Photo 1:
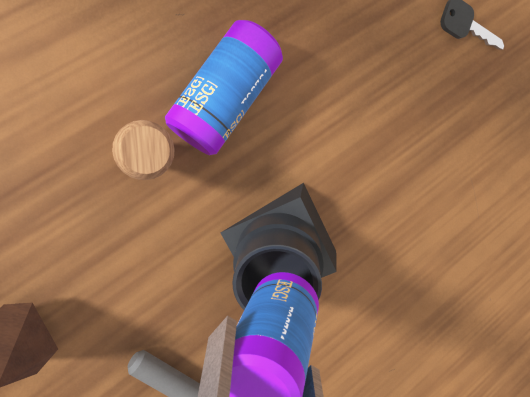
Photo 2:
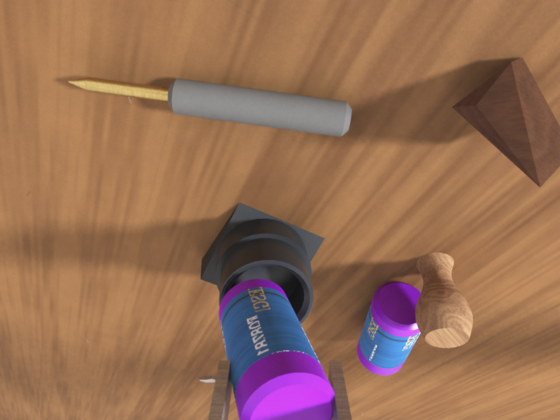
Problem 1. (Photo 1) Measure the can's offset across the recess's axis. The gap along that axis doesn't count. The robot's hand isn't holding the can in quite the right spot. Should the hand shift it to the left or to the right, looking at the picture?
It should shift it to the left.
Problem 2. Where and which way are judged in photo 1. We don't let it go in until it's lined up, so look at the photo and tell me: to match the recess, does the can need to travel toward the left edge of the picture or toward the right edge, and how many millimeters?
Toward the left edge, 4.1 mm
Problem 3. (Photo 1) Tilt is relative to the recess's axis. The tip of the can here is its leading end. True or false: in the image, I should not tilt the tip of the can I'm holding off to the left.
False
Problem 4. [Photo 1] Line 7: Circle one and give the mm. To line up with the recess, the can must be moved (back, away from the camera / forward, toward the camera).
Forward, toward the camera, 3.7 mm
